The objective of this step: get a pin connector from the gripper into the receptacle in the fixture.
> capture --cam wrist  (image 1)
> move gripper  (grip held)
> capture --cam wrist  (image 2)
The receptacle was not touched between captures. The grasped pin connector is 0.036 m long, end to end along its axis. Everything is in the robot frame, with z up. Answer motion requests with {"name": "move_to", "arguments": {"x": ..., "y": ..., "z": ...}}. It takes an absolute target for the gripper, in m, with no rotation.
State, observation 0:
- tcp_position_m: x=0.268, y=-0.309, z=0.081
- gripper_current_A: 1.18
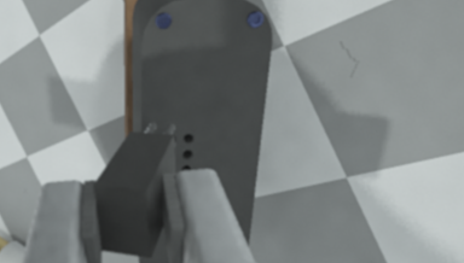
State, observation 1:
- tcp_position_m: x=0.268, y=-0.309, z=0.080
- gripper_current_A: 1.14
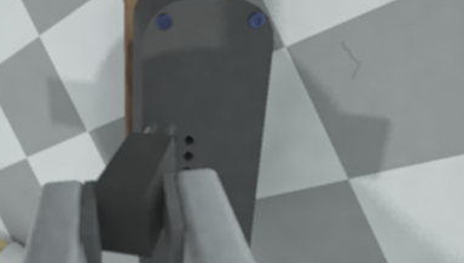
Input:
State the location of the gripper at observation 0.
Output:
x=0.268, y=-0.309, z=0.081
